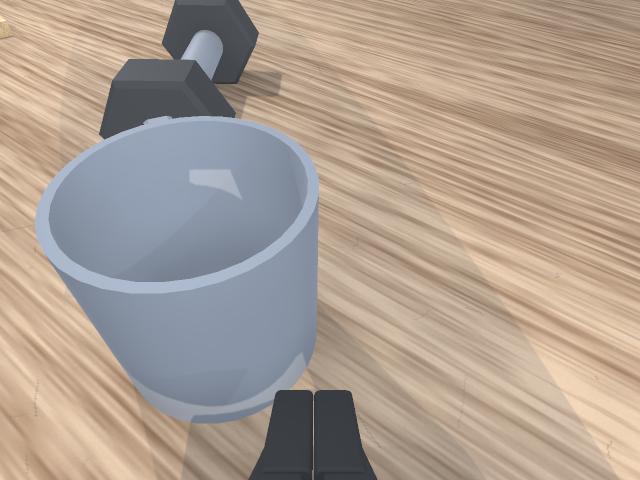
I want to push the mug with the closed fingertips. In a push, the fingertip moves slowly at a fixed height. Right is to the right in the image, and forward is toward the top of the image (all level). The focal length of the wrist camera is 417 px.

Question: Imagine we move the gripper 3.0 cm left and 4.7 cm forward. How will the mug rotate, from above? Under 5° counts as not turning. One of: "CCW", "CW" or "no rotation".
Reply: no rotation

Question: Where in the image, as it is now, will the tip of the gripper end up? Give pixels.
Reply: (224, 274)

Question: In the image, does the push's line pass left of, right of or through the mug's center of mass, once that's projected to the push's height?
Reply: Through it

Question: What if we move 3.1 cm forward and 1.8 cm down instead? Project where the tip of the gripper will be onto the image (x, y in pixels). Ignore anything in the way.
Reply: (314, 348)

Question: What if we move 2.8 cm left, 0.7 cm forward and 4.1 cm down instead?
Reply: (229, 447)

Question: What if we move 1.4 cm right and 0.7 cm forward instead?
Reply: (367, 394)

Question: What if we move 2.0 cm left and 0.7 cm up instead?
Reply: (230, 411)

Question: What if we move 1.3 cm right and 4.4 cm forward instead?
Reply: (355, 284)
